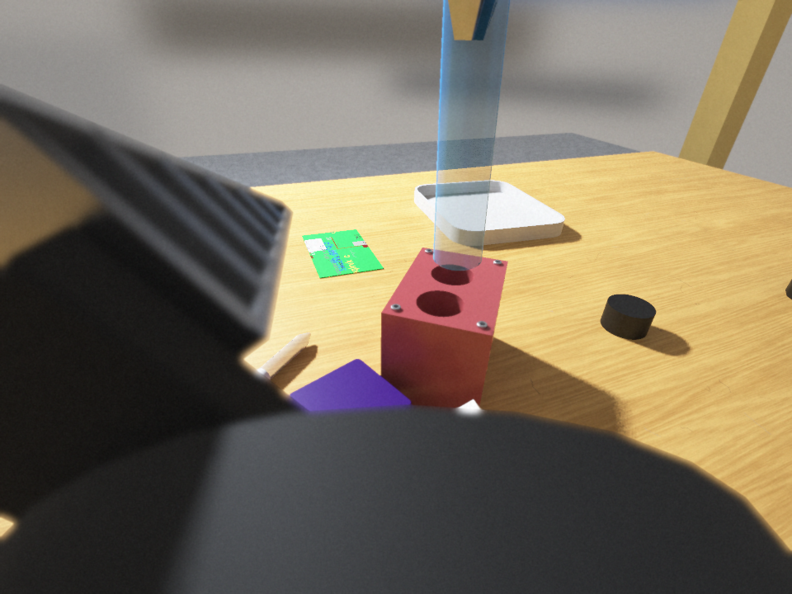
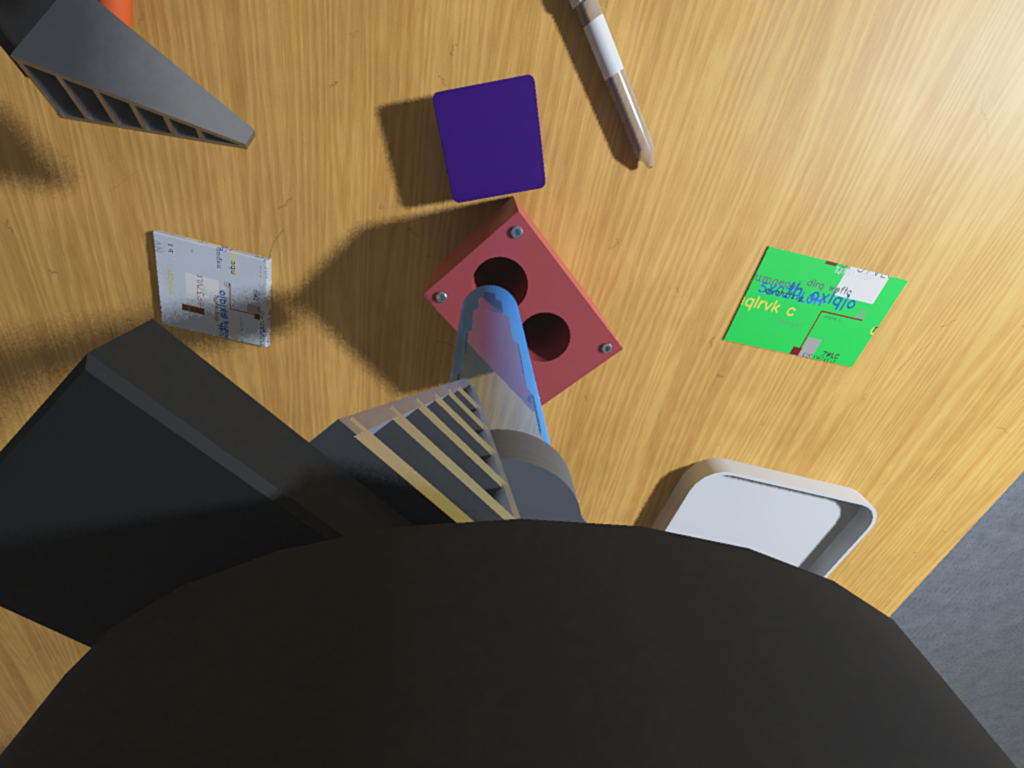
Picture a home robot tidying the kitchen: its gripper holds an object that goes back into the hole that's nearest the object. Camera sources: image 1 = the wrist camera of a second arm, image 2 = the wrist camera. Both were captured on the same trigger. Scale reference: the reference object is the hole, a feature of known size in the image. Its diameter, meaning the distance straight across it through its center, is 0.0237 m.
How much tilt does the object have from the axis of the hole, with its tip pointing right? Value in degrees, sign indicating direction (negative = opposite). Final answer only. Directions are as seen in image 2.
-1.3
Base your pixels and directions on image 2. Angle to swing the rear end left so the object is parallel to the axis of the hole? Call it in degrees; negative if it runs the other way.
+1.3
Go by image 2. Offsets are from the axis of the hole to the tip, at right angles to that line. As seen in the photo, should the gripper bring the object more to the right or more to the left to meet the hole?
It should bring it more to the right.
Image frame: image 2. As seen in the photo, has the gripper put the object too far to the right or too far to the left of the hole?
It has put it too far to the left.
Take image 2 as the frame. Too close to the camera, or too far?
Too far.
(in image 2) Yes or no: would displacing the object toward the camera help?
Yes
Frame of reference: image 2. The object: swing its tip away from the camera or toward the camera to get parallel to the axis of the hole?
Toward
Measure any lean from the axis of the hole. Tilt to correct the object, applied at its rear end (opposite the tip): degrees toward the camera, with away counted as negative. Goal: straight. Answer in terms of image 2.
-1.9°
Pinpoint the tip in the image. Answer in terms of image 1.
(457, 260)
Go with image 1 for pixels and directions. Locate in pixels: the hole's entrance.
(440, 303)
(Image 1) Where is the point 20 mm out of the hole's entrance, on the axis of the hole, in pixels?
(443, 266)
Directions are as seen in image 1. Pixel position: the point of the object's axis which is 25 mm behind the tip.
(461, 207)
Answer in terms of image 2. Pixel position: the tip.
(489, 313)
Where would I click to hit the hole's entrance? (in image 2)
(499, 285)
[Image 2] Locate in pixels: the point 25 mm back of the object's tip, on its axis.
(490, 336)
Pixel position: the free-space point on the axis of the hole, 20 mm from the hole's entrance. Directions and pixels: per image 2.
(500, 300)
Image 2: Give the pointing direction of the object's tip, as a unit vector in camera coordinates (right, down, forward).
[-0.05, -0.46, 0.88]
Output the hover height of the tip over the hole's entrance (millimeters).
24.4 mm
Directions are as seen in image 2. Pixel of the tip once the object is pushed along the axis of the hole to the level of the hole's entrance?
(490, 294)
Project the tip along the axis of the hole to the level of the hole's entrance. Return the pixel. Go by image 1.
(451, 305)
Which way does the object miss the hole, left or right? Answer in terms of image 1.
right
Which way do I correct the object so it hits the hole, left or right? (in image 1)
left
